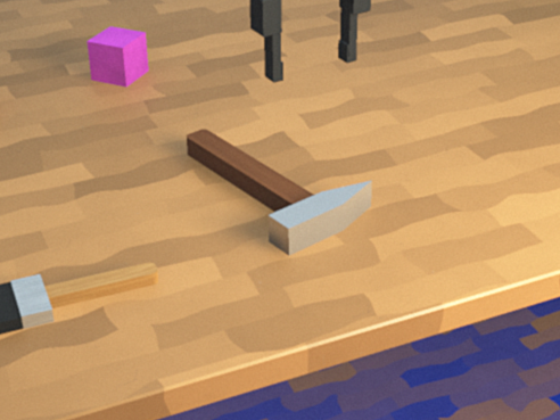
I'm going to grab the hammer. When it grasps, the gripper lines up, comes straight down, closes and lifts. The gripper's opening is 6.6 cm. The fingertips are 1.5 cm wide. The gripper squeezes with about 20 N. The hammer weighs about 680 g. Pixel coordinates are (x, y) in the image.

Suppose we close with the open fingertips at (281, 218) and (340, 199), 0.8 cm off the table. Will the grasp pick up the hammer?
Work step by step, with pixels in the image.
Way in: clear.
The fingers overlap it by 1.4 cm from their tips.
Width at the pads: 2.6 cm
Once gripped, the pads press on it head-on.
Weight: about 680 g
Center of mass: (309, 213), 1.5 cm horizontally from the middle of where it's gripped
The pads can hold that.
Answer: Yes.
